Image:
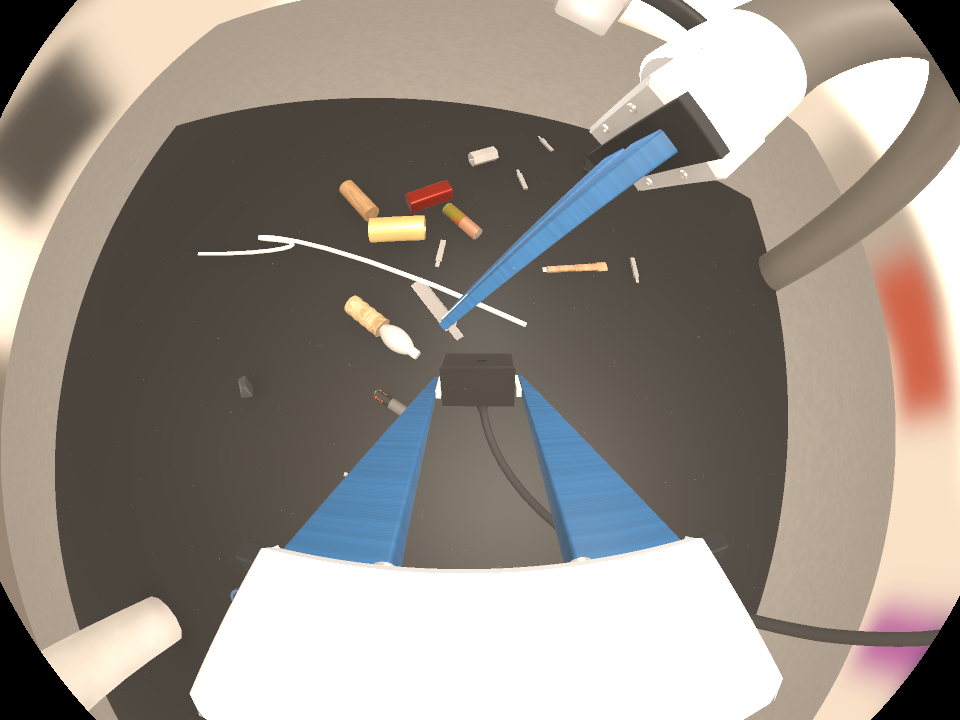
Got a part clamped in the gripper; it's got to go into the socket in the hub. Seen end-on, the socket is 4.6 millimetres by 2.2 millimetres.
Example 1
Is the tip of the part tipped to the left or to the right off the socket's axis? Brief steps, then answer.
Tip at [460, 337]
30 mm back along its center line: [420, 286]
If it were straight, that would be at [458, 273]
The difference has a component of 37.9 px to the left
At about 2.26 px/mm, that's 37.9 / 2.26 = 16.8 mm
Its tail end leans asin(16.8 / 30) = 34° that way, so its tip points to the right
Answer: right
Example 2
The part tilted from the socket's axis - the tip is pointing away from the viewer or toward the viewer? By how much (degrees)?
3° away
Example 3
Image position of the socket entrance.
[481, 360]
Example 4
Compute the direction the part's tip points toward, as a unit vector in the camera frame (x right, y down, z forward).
[0.57, 0.74, 0.36]
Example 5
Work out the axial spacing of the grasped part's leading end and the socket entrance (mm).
11.4
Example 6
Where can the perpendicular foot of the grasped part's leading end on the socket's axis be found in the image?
[481, 337]
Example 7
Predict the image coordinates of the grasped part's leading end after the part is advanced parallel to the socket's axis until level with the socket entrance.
[461, 360]
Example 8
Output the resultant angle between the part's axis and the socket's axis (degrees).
34
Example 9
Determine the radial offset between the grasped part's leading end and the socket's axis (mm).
9.8
